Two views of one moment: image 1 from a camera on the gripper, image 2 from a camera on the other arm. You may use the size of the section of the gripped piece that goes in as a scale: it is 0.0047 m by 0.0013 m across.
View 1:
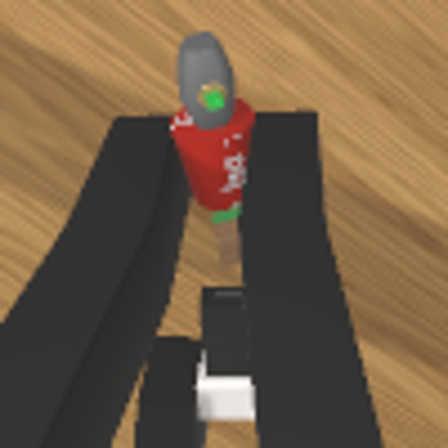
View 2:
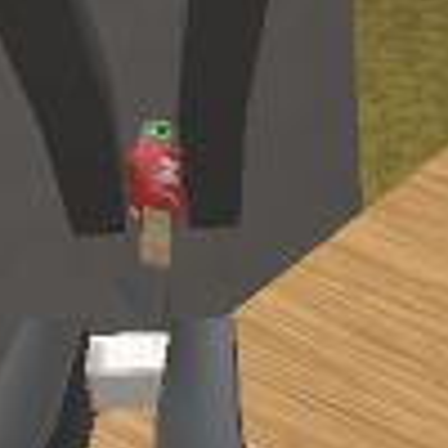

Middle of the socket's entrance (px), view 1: [227, 296]
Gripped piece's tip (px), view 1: [235, 262]
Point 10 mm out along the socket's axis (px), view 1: [222, 246]
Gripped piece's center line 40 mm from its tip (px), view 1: [200, 43]
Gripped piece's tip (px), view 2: [155, 264]
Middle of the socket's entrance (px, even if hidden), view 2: [141, 289]
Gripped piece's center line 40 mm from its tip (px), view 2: [156, 131]
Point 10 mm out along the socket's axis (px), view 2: [145, 253]
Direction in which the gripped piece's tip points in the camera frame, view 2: [0.10, 0.66, -0.75]
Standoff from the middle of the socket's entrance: 6.9 mm
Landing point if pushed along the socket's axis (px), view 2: [152, 290]
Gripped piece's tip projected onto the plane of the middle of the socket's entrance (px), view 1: [238, 295]
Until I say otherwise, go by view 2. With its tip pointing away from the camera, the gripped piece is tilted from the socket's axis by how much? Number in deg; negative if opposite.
3
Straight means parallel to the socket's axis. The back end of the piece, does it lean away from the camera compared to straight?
No
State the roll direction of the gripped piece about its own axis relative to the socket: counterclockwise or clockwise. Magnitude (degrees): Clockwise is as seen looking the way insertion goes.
Can't tell exactly from this view: somewhere between 10° clockwise and 33° counterclockwise. I'd look again from closer, or from another side.
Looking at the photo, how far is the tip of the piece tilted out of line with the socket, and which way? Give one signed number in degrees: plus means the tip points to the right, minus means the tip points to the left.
3°
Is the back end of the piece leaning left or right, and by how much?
Left, 3°
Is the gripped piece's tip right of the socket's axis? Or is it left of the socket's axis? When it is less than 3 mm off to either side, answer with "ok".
ok
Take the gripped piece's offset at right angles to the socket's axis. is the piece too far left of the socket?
no
